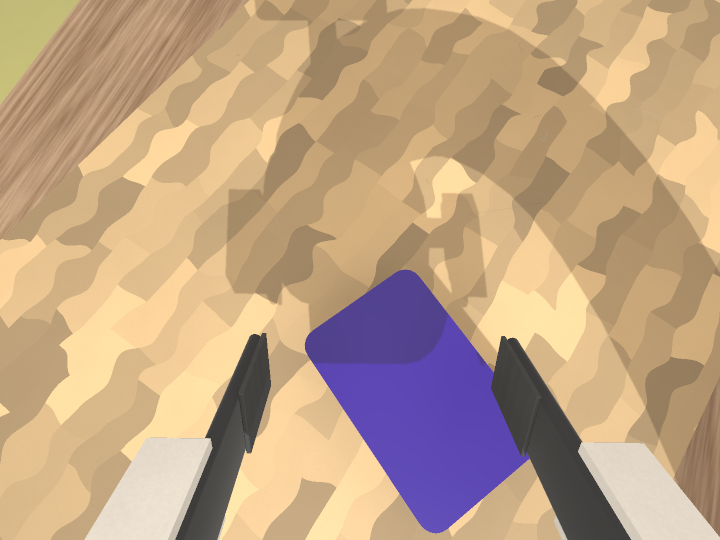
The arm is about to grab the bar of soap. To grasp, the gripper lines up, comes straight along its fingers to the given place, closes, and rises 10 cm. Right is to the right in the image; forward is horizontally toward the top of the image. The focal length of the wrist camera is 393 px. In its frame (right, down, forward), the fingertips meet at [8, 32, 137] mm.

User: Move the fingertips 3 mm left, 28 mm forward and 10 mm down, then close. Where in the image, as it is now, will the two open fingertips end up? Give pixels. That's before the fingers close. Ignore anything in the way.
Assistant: [271, 286] and [473, 289]

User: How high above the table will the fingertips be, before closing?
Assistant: 30 mm

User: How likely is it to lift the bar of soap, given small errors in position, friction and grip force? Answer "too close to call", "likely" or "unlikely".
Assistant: unlikely

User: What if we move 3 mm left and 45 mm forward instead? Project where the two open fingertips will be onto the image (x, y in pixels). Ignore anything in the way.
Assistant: [268, 238] and [477, 242]

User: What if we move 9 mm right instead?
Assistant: [295, 359] and [521, 362]

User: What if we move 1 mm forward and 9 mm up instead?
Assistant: [263, 354] and [504, 357]
